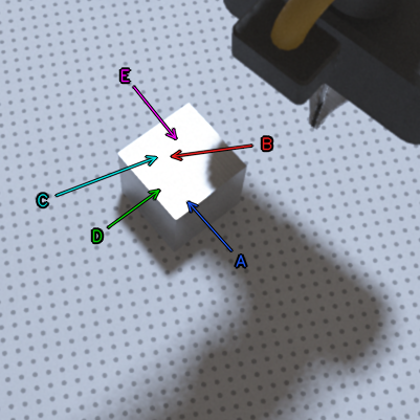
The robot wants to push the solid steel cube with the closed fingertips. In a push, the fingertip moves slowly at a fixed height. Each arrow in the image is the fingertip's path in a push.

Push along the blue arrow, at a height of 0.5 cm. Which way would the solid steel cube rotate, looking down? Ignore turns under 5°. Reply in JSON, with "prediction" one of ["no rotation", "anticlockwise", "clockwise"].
{"prediction": "no rotation"}
